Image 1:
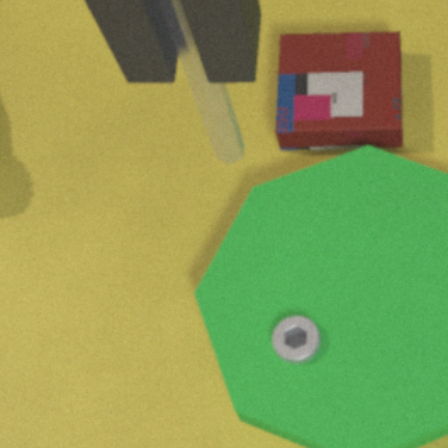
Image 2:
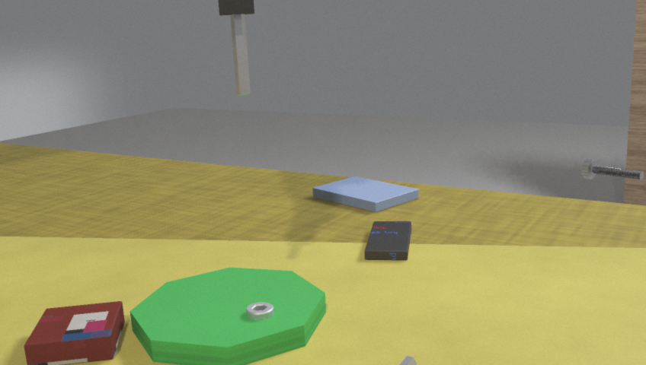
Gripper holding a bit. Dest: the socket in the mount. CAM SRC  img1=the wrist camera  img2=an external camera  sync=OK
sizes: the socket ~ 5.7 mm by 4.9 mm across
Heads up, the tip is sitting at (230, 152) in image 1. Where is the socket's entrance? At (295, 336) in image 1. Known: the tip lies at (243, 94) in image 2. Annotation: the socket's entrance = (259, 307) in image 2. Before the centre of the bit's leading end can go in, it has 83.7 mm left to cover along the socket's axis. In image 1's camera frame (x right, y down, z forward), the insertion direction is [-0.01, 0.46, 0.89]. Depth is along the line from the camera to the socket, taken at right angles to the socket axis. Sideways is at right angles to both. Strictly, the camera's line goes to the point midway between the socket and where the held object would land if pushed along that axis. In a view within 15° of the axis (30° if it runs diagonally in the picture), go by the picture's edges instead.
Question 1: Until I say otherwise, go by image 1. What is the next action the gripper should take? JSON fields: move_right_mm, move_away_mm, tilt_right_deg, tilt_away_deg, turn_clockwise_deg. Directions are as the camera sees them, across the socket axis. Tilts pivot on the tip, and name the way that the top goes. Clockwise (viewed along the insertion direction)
{"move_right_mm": 0.2, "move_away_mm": -0.1, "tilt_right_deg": 0, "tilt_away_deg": 0, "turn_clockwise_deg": 0}
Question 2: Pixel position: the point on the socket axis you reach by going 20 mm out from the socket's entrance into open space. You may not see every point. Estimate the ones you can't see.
(284, 303)
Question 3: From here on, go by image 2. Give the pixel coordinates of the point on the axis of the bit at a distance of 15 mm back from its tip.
(240, 52)
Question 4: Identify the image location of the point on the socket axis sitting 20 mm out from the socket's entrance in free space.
(255, 259)
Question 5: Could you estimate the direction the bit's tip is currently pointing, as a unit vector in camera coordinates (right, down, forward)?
[0.05, 0.97, 0.24]
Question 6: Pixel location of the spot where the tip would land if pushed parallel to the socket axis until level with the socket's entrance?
(259, 307)
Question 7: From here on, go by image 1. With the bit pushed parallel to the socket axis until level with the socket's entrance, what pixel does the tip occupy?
(294, 336)
